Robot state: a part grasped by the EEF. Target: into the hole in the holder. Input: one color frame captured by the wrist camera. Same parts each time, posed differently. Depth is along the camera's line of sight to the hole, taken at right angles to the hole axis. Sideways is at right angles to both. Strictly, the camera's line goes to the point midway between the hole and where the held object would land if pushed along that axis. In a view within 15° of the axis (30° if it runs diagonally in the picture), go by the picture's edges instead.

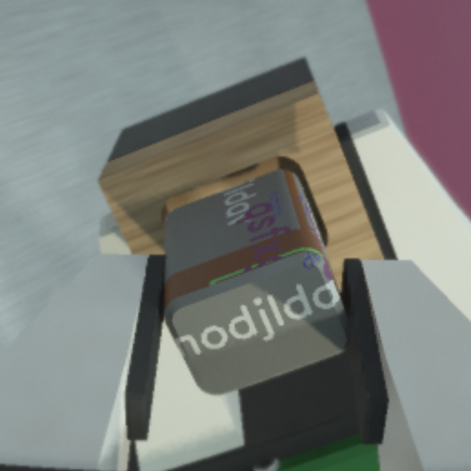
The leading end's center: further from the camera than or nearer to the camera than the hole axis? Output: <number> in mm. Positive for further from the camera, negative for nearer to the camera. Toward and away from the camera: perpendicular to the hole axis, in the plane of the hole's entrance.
0
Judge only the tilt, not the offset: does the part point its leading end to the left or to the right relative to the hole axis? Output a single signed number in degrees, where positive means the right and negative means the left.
-4
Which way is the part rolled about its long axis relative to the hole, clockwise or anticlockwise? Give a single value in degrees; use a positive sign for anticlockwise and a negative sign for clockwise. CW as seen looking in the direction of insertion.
-1
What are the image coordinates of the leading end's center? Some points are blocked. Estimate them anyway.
(243, 231)
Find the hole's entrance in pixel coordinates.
(245, 227)
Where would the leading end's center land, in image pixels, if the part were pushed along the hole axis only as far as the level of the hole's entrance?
(243, 226)

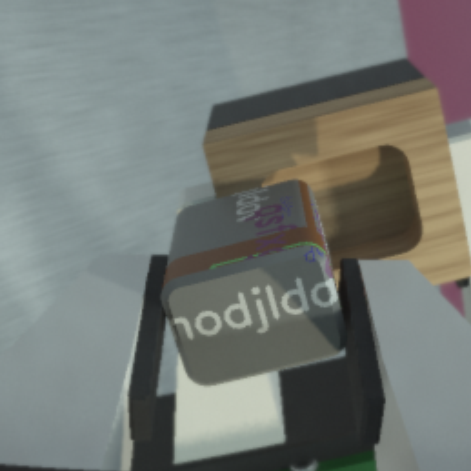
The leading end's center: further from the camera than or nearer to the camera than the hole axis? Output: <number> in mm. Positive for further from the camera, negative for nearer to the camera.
2
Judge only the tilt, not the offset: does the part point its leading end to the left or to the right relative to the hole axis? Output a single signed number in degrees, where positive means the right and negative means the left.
-1
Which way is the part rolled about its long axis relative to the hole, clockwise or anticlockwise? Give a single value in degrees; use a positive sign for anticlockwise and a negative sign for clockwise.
1
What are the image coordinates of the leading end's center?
(253, 238)
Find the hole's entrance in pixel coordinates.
(342, 212)
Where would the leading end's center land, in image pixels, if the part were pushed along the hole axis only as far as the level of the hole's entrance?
(253, 236)

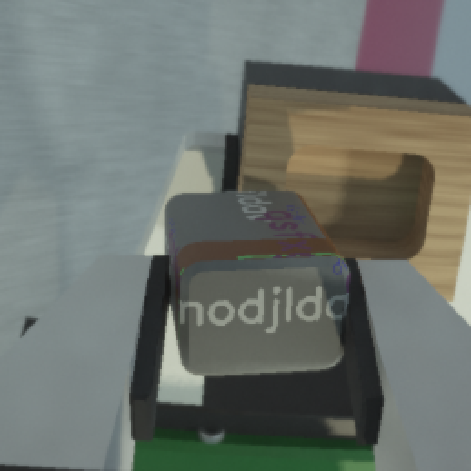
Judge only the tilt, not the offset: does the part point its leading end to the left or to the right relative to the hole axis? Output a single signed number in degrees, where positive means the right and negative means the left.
-7
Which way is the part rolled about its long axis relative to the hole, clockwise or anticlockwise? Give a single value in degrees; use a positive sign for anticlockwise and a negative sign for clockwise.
4
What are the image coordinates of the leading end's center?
(234, 239)
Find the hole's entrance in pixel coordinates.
(357, 205)
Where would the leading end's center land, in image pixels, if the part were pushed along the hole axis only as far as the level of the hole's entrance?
(233, 233)

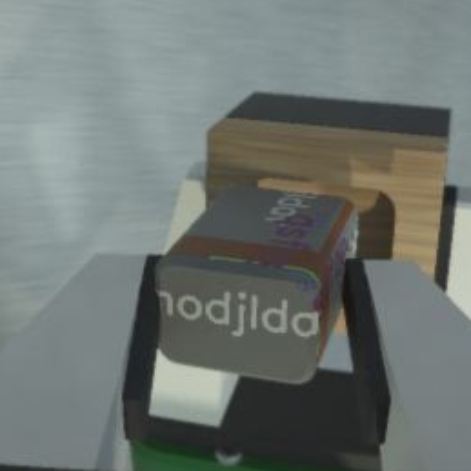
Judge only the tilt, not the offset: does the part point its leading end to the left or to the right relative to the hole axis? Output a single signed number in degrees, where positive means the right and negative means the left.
1
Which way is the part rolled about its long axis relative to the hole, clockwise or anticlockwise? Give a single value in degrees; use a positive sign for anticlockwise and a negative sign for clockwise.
0
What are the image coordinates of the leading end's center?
(288, 237)
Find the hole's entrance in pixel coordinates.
(318, 239)
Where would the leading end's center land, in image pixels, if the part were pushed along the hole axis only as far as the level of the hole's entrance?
(291, 232)
